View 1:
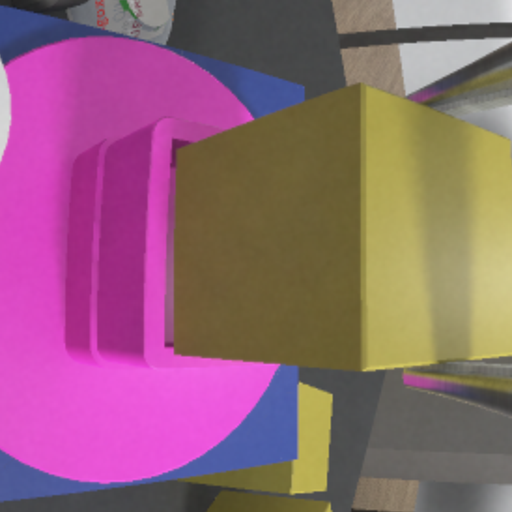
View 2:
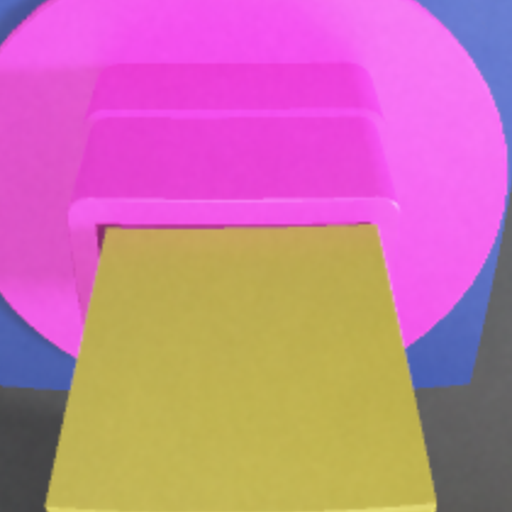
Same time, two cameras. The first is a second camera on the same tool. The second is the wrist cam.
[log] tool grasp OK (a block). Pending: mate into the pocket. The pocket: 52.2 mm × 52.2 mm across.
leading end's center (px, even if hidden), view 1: (254, 256)
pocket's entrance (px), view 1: (251, 248)
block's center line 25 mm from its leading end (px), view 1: (316, 249)
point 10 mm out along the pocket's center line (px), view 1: (273, 245)
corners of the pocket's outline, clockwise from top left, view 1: (172, 137), (324, 169), (321, 344), (164, 347)
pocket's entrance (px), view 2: (234, 323)
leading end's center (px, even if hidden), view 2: (244, 323)
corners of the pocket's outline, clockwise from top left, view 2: (95, 223), (371, 221), (352, 401), (119, 402)
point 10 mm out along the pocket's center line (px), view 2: (234, 358)
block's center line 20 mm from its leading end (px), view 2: (244, 395)
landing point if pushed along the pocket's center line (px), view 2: (244, 321)
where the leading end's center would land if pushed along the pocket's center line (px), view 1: (252, 256)

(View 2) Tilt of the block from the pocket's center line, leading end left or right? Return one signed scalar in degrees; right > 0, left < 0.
0

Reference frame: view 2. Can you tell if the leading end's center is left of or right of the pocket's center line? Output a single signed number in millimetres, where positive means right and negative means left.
2

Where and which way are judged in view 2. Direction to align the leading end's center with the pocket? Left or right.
left
